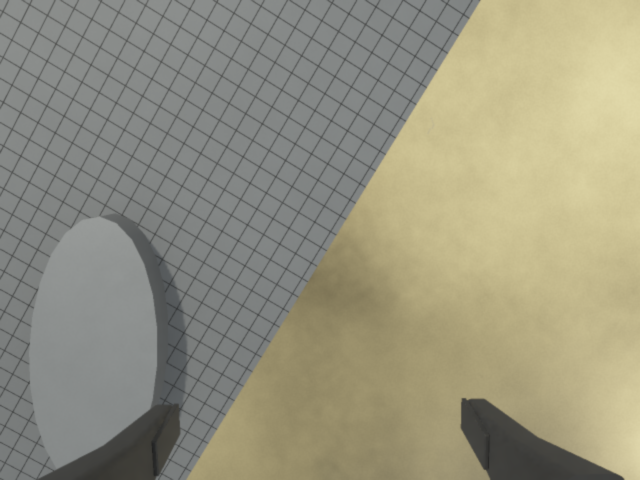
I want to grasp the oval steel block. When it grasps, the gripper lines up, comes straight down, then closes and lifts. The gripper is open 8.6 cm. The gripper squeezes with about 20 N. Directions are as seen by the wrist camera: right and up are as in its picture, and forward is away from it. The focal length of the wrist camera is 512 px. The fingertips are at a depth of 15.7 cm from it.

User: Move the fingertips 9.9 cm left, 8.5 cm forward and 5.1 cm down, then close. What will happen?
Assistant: It slips out of the fingers as they lift.
